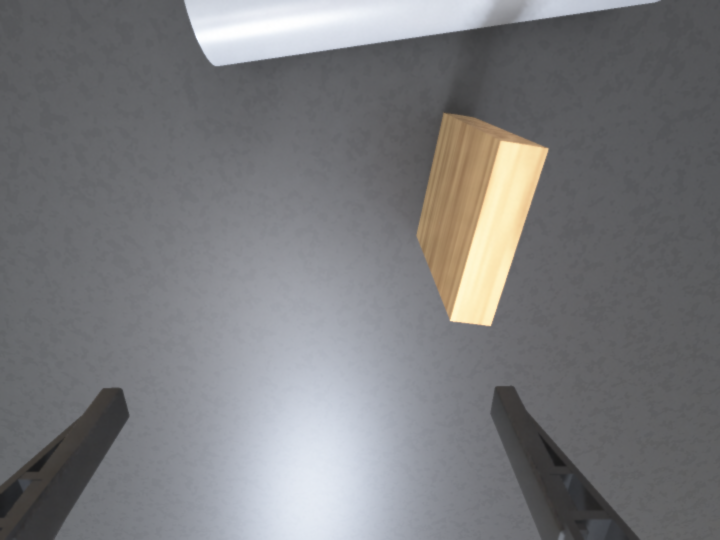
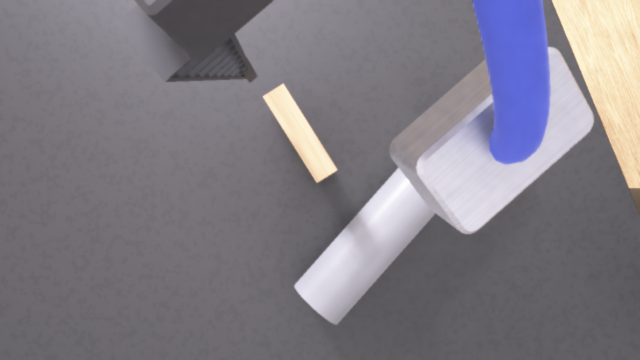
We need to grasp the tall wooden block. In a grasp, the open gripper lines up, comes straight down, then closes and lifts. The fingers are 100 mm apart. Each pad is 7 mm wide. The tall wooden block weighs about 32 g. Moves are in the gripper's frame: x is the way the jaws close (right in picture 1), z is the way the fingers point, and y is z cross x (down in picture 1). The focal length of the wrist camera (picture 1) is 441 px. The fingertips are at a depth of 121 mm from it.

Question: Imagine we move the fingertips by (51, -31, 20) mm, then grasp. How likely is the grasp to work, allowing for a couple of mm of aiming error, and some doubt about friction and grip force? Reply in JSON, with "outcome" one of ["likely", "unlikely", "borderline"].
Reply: {"outcome": "borderline"}
